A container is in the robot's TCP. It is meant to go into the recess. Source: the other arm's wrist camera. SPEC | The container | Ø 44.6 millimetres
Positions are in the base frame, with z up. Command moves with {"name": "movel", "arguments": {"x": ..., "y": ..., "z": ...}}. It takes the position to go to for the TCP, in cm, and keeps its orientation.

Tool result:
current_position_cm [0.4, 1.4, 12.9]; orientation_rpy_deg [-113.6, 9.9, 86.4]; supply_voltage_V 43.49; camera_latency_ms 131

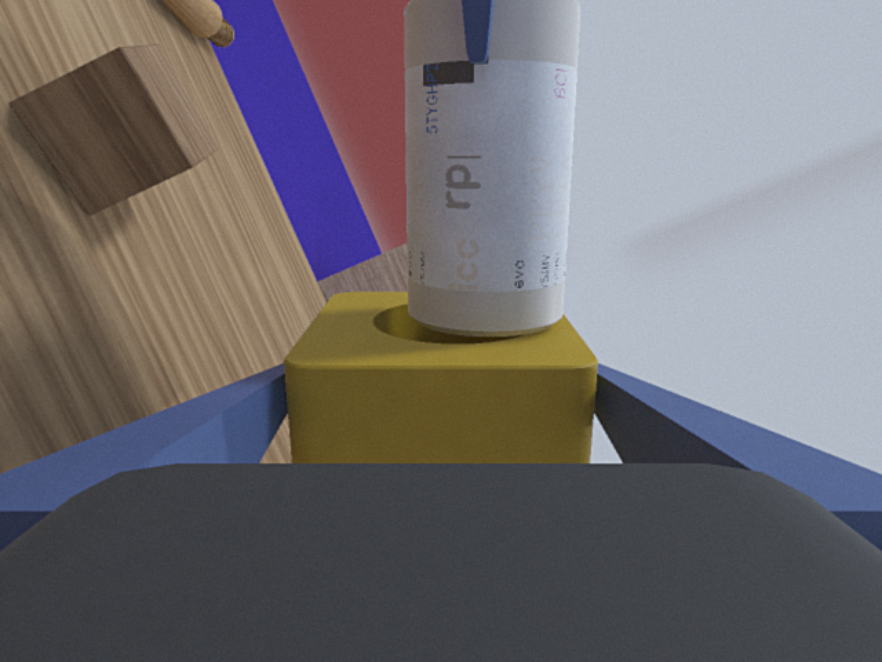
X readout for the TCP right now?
0.4

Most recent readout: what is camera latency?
131 ms
